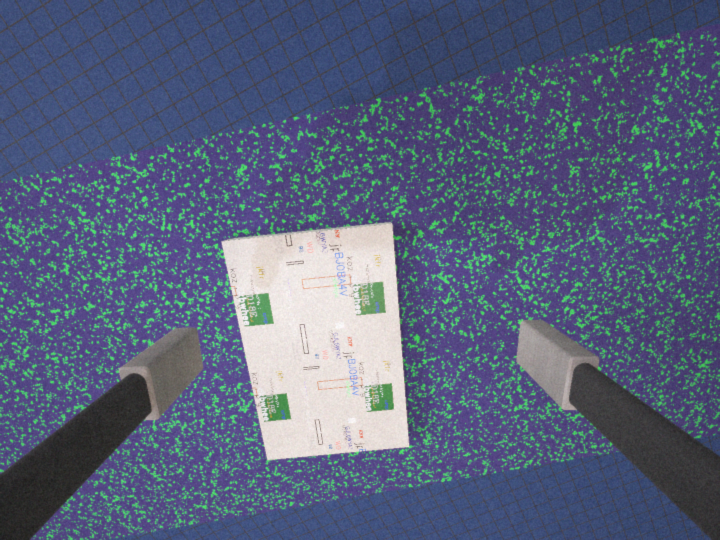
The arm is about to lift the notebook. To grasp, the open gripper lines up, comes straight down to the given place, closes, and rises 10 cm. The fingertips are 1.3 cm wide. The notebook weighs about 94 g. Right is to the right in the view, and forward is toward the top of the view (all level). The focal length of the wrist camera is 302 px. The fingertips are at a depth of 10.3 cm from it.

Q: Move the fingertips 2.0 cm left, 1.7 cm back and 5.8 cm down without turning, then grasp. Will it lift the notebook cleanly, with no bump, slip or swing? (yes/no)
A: yes

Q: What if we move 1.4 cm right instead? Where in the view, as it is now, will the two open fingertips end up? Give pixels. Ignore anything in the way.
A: (243, 348) and (559, 341)
